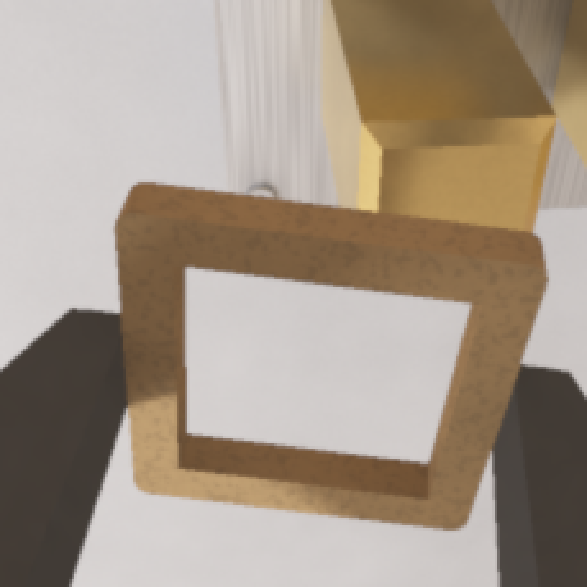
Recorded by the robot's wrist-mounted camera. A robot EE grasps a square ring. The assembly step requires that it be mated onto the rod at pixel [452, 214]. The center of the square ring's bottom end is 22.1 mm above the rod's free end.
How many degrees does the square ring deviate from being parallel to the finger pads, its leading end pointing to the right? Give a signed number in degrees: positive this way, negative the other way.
0
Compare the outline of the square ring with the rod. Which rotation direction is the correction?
Counterclockwise
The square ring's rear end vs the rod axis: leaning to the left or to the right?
left
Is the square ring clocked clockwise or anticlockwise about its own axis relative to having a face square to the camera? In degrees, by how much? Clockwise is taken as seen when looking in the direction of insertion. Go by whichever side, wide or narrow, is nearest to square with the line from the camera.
0°
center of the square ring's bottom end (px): [319, 359]
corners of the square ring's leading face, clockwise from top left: [127, 176], [547, 231], [462, 495], [145, 456]
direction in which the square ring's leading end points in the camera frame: [0.07, -0.69, 0.72]
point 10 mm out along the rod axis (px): [471, 268]
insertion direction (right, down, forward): [-0.11, -0.70, 0.71]
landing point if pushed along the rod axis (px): [301, 225]
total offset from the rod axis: 1.72 cm
